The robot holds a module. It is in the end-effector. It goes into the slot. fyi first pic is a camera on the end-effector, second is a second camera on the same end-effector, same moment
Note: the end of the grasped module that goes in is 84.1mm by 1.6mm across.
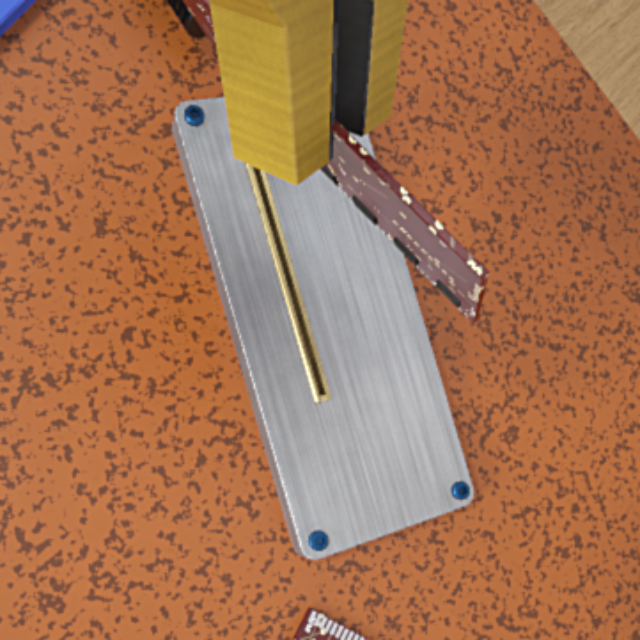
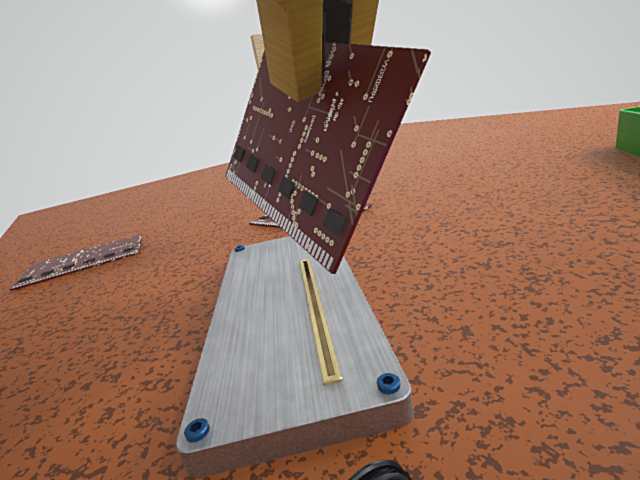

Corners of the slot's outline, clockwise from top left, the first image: (244, 137), (250, 136), (324, 389), (318, 391)
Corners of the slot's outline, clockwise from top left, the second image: (303, 262), (307, 261), (334, 371), (327, 372)
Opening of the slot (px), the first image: (284, 263)
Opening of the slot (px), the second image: (314, 302)
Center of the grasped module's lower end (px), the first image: (359, 205)

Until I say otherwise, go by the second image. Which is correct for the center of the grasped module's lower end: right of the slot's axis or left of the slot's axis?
Left

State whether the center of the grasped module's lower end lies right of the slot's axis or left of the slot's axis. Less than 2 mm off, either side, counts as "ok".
Left
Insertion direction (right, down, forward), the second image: [0.18, 0.92, 0.35]
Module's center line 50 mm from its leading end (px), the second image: (318, 69)

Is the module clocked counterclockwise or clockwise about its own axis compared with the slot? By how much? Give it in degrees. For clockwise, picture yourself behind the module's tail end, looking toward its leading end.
Counterclockwise, 27°

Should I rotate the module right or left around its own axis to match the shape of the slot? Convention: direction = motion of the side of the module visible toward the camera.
Left
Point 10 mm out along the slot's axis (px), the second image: (309, 279)
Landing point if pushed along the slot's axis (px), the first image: (313, 259)

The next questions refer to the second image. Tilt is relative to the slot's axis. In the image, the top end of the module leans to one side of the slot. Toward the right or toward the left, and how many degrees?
Toward the right, 32°
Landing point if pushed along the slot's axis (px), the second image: (289, 307)
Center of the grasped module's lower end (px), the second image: (267, 214)
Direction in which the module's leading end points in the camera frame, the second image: [-0.36, 0.89, 0.27]
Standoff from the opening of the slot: 38 mm

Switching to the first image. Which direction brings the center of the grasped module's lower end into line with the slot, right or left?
Left

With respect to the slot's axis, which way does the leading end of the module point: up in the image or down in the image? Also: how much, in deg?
Up, 8°

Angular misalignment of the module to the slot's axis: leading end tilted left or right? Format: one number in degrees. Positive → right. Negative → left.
30
